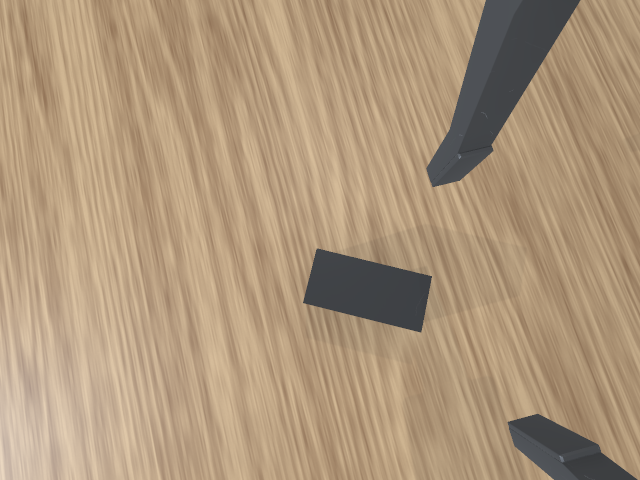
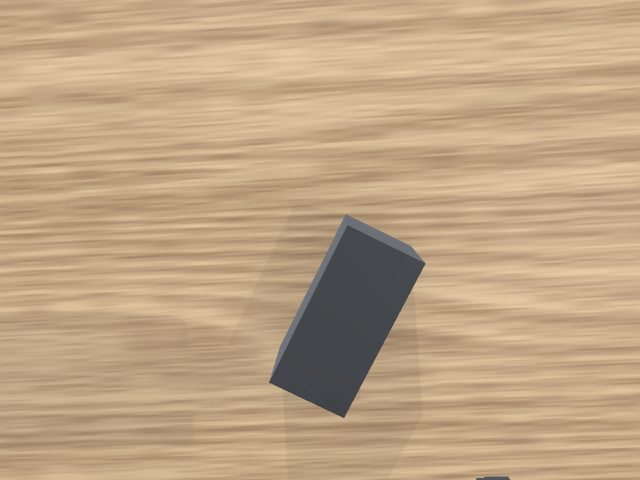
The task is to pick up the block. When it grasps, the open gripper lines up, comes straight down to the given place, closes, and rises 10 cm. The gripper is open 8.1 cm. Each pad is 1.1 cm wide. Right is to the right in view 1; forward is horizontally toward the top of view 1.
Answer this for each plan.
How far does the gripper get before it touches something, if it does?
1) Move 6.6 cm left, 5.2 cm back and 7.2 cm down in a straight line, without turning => About 5.1 cm
